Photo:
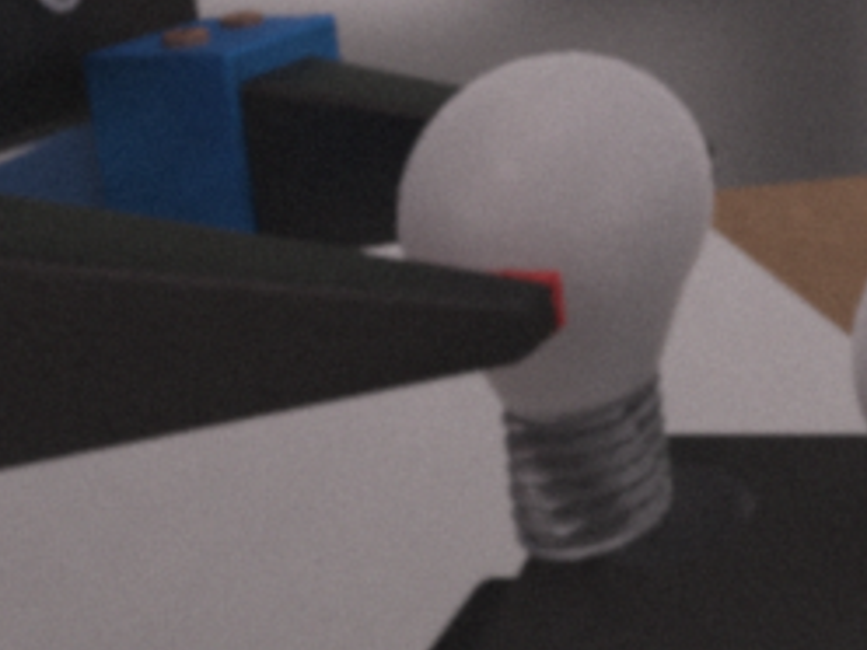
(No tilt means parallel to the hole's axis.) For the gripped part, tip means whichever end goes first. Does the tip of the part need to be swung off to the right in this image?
No.
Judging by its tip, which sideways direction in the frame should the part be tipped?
Left
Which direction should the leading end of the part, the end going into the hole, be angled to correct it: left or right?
left
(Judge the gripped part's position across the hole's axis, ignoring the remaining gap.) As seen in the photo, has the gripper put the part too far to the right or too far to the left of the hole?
It has put it too far to the left.
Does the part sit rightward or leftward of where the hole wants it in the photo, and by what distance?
Leftward, 6.4 mm
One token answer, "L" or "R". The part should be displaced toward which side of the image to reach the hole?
R
